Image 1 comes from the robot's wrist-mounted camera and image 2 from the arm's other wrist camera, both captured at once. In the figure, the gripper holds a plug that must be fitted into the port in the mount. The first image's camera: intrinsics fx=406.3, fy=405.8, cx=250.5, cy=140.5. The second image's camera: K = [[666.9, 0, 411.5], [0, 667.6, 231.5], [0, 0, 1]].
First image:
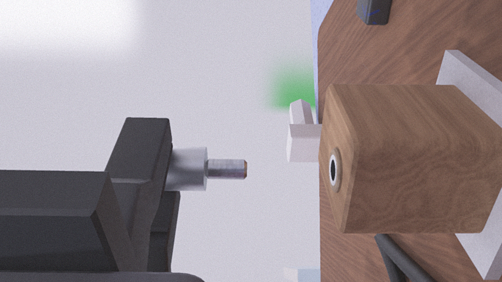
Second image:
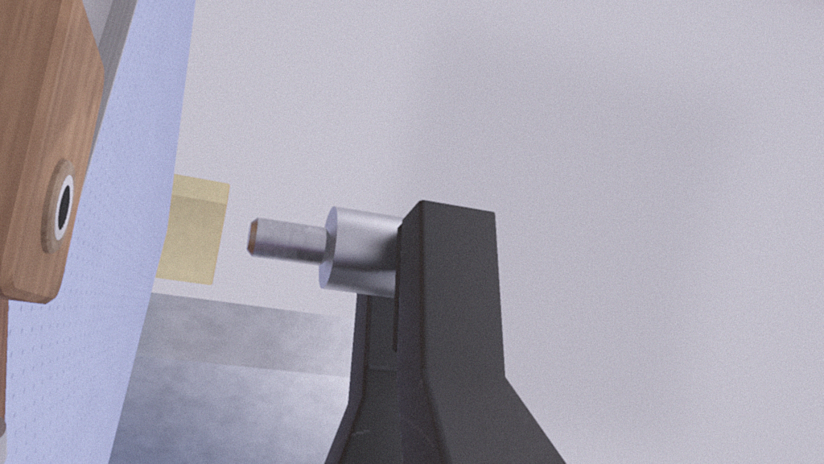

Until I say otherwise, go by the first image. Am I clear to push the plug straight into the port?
Yes. It's lined up and straight, so slide it straight in.
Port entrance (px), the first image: (333, 170)
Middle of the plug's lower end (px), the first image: (247, 169)
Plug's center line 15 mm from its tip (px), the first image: (190, 168)
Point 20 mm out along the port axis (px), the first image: (258, 169)
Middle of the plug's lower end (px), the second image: (248, 236)
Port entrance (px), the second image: (63, 207)
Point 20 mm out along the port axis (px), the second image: (225, 233)
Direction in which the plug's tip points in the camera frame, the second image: [-0.94, -0.15, -0.29]
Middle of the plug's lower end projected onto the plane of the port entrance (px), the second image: (64, 206)
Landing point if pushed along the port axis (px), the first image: (333, 169)
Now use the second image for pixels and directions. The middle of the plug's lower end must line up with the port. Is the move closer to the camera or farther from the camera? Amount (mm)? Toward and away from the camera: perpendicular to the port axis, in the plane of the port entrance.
0.0 mm
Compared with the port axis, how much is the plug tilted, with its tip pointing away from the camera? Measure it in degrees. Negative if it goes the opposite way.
0
